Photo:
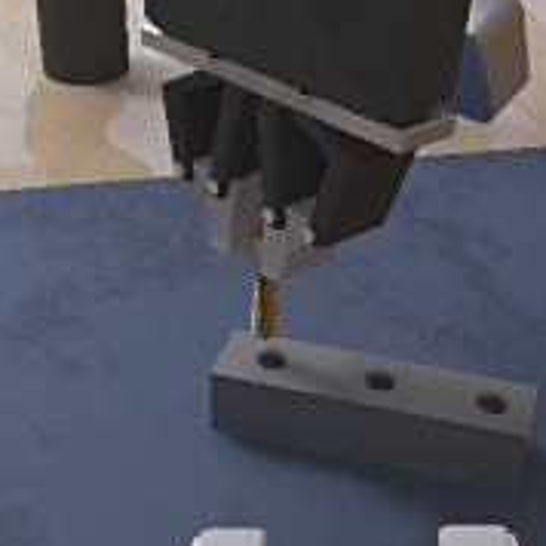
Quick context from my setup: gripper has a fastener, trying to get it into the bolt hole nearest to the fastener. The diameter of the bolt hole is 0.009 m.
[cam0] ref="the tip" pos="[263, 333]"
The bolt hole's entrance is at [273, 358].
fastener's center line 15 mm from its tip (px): [266, 292]
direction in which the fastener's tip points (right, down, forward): [-0.07, 0.79, 0.61]
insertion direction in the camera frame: [-0.02, 0.78, 0.62]
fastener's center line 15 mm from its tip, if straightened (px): [264, 293]
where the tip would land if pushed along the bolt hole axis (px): [263, 353]
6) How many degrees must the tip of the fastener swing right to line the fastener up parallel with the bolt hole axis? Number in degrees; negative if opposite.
+3
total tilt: 3°
